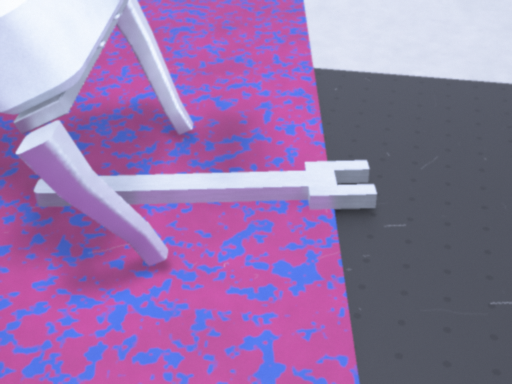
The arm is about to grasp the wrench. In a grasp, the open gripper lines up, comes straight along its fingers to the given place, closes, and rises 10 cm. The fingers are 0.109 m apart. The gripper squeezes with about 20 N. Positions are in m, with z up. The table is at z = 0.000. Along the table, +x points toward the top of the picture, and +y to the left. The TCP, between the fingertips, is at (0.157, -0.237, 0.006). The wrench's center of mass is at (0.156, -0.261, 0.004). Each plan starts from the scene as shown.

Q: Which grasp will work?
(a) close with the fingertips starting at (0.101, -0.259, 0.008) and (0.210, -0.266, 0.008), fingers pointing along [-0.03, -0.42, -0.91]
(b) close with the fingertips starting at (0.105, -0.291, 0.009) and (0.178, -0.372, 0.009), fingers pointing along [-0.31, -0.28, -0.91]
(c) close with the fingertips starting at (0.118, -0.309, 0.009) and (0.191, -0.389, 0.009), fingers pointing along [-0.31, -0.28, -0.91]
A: (a)

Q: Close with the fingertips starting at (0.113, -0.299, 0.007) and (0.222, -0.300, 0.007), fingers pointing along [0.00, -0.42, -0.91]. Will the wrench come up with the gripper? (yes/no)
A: yes

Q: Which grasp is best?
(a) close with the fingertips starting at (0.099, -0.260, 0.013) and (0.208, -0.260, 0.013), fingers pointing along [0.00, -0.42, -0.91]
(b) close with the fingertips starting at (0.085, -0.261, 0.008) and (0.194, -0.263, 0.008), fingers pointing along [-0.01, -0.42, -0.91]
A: (b)

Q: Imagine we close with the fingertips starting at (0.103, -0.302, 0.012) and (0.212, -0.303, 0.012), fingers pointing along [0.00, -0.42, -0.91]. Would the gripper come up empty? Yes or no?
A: Yes

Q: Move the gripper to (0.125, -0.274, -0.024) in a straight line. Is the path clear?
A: No

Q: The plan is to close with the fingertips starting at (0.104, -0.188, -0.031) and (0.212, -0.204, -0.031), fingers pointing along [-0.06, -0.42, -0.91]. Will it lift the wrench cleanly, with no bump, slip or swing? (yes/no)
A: no

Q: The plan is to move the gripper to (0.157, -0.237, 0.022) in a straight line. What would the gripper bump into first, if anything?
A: Nothing

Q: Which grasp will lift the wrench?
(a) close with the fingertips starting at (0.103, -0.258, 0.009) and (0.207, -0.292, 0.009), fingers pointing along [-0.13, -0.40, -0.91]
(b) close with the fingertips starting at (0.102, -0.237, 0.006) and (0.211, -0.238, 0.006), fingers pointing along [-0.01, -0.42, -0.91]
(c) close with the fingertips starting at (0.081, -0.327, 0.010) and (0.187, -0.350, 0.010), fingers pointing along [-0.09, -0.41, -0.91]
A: (b)

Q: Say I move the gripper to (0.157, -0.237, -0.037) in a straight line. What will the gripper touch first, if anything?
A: The table
